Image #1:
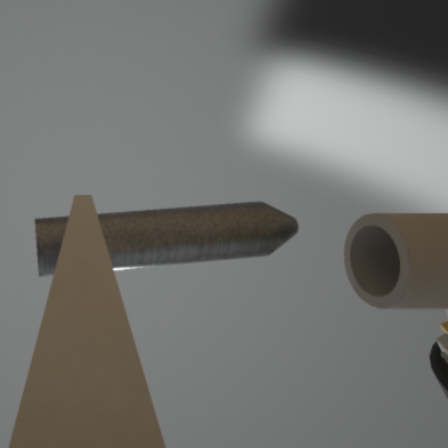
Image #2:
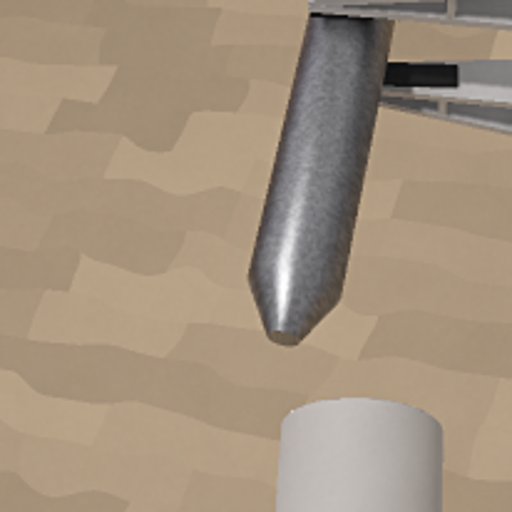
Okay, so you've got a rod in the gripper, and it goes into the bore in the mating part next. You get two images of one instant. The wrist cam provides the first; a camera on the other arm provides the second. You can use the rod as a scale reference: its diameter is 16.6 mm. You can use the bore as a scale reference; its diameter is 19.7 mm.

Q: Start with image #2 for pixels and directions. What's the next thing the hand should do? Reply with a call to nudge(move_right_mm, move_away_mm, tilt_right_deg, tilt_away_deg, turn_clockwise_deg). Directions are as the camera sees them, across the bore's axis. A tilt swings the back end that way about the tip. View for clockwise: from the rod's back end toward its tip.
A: nudge(13.9, -2.9, -7, 1, 0)
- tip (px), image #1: [292, 225]
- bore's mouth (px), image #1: [372, 260]
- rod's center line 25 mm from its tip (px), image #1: [213, 232]
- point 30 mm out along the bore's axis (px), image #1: [264, 260]
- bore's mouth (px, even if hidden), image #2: [362, 428]
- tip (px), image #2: [283, 338]
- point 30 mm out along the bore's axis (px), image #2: [368, 267]
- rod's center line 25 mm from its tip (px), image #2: [310, 214]
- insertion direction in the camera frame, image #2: [-0.02, 0.93, -0.36]
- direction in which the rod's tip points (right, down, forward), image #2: [-0.15, 0.92, -0.35]
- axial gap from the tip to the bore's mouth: 16.7 mm
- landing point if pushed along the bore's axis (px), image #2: [276, 430]
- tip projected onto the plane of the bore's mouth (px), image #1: [347, 225]
